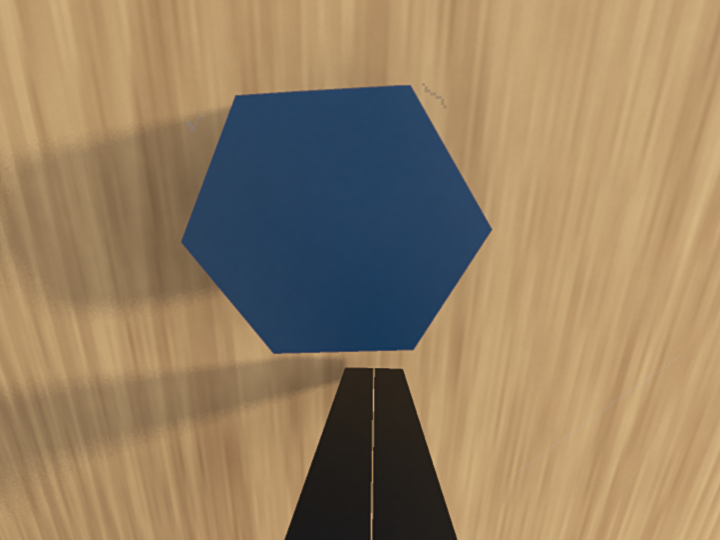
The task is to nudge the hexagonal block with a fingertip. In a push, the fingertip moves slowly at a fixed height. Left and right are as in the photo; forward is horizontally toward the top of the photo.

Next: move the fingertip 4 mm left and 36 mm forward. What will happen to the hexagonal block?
It slides along with almost no turn.
